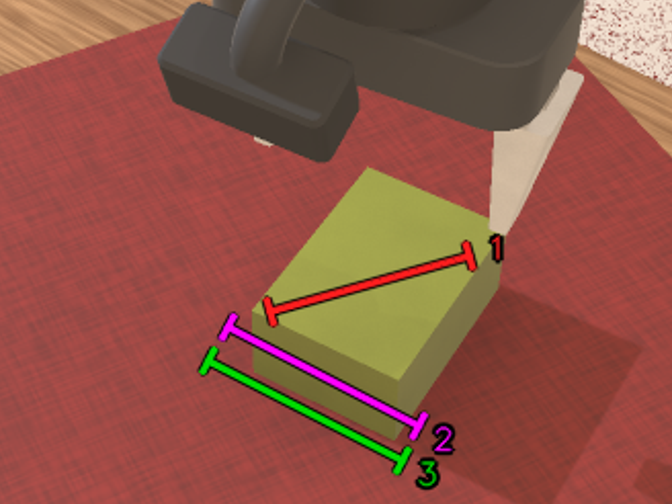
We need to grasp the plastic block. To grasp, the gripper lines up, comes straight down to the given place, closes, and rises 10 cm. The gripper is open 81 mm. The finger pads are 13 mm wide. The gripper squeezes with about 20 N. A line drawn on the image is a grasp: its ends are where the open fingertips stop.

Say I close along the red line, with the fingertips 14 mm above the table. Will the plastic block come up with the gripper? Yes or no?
No
